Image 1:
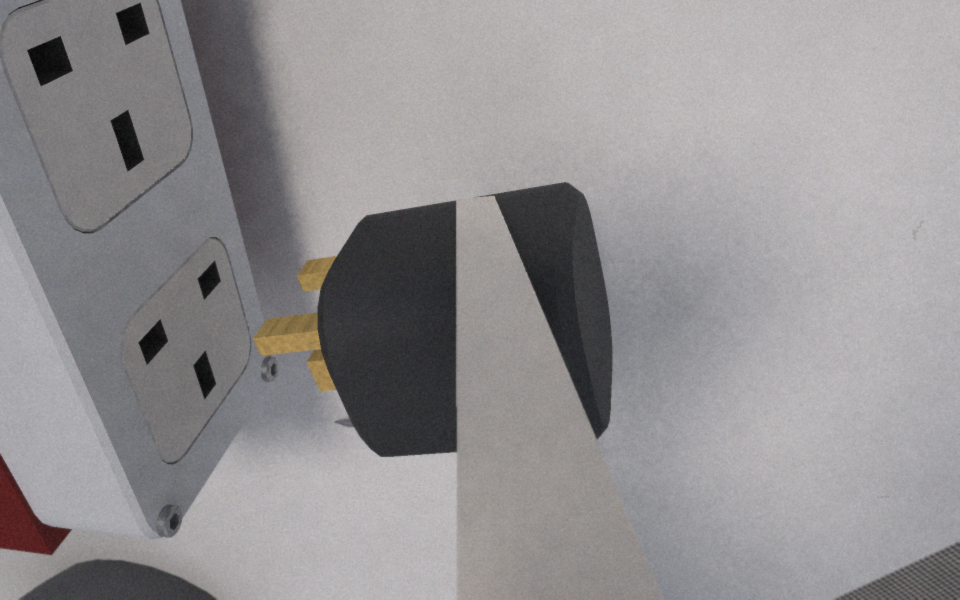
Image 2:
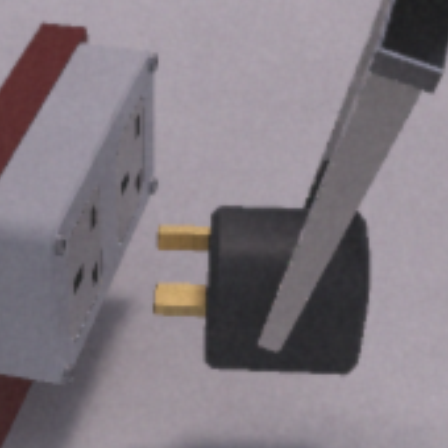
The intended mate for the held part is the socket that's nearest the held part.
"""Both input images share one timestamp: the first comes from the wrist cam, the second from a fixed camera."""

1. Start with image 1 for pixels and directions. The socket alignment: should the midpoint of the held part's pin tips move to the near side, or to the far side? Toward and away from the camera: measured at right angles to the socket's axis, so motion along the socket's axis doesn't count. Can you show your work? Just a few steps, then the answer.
Image 1: tip at (301, 342), socket at (195, 346)
Image 2: tip at (155, 285), socket at (85, 264)
Let g be the gap along the axis, d the offset away from image 1's camera, and s the offset downward in image 1
s ≈ -2.5 mm
In image 1 it looks 20.3 mm out along the axis: 0.86 g + 0.51 d = 20.3
In image 2 it looks 3.0 mm across the axis (down is positive): 1.0 d - 0.01 s = 3.0
Solving: g = 21.8 mm, d = 3.0 mm
Answer: near side

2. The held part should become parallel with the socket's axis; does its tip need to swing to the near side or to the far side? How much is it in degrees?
near side, 7°

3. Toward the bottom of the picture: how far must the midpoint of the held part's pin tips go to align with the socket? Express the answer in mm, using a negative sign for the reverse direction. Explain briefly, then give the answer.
Tip at (301, 342), socket at (195, 346)
Gap along the axis ≈ 21.8 mm
Pushed straight in, it lands at (204, 335)
Its miss has a component of 11.9 px toward the top of the picture
Scale that way ≈ 4.79 px/mm
Offset = 11.9 / 4.79 = 2.5 mm
Answer: 2.5

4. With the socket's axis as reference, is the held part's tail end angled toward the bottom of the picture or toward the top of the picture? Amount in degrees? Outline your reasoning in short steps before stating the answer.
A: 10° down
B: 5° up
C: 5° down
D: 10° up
Tip at (301, 342)
50 mm back along its center line: (537, 314)
If it were straight, that would be at (542, 360)
The difference has a component of 44.6 px toward the top of the picture
At about 5.22 px/mm, that's 44.6 / 5.22 = 8.5 mm
Its tail end leans asin(8.5 / 50) = 10° that way, so its tip points toward the bottom of the picture
Answer: D

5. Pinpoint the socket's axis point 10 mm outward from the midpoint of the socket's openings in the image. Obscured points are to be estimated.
(240, 350)

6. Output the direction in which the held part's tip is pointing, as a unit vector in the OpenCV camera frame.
[-0.96, 0.12, 0.27]

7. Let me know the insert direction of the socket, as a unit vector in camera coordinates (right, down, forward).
[-0.98, -0.06, 0.18]

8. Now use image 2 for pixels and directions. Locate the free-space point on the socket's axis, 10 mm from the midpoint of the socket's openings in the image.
(117, 269)

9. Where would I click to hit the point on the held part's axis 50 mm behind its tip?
(322, 292)

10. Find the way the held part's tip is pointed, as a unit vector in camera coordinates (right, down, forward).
[-0.99, -0.05, 0.09]

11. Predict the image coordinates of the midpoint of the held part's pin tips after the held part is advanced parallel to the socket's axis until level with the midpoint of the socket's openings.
(85, 275)

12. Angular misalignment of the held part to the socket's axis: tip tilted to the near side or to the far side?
near side

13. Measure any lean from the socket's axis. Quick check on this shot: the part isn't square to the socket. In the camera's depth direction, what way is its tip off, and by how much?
Toward the camera, 10°
